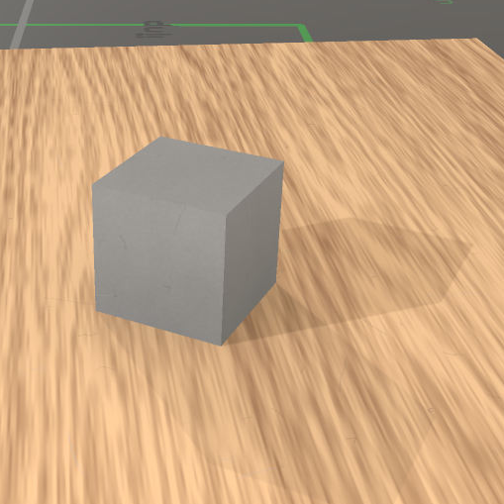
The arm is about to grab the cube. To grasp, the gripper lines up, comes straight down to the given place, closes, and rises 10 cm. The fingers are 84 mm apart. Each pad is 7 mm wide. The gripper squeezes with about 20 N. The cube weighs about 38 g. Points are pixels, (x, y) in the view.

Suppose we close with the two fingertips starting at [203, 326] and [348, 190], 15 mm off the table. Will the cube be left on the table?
Yes
